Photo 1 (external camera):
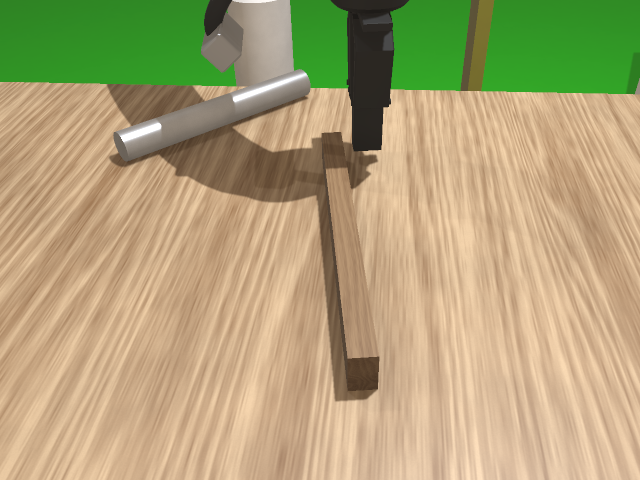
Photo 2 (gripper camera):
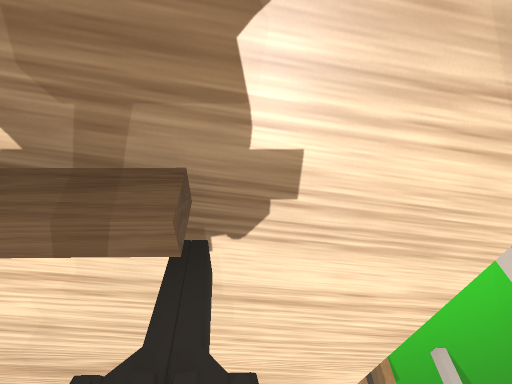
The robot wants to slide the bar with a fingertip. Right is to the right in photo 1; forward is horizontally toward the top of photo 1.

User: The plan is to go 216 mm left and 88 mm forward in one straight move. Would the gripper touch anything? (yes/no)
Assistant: yes
